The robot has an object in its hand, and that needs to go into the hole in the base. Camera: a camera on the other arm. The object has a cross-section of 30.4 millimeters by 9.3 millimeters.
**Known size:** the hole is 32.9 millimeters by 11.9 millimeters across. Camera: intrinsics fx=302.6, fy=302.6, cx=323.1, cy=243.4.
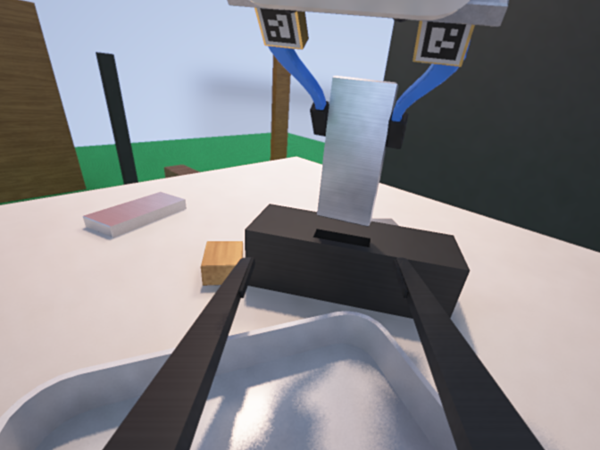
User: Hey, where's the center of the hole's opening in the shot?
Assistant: [342, 237]
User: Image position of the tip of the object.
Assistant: [344, 218]
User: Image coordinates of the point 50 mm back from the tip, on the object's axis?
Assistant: [358, 126]
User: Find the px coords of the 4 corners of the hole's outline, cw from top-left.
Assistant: [316, 228], [370, 238], [369, 247], [312, 237]
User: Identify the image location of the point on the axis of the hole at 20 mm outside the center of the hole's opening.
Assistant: [347, 206]
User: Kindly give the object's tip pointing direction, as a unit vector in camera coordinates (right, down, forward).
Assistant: [-0.12, 0.89, 0.43]
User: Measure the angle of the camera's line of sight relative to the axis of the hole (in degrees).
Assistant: 63°
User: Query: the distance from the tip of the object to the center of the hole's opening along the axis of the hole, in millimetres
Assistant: 11 mm
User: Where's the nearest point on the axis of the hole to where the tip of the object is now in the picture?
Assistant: [345, 220]
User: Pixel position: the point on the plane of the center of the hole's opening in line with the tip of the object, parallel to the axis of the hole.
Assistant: [341, 235]
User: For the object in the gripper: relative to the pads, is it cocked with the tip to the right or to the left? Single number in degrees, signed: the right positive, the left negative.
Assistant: 1
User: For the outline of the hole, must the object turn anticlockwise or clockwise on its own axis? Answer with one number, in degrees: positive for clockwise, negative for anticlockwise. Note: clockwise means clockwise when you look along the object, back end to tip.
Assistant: -8
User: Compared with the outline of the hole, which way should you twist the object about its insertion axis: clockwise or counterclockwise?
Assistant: Twist it counterclockwise.
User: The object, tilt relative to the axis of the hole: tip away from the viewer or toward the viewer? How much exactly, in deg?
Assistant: toward, 3°
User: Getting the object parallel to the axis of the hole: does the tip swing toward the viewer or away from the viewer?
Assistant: away
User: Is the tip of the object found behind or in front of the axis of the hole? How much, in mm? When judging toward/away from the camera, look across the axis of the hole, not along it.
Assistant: behind, 2 mm
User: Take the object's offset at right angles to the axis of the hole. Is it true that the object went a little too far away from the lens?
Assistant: Yes
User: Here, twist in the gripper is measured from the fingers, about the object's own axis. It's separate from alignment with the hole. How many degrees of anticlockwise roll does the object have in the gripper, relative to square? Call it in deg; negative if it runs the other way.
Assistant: 0
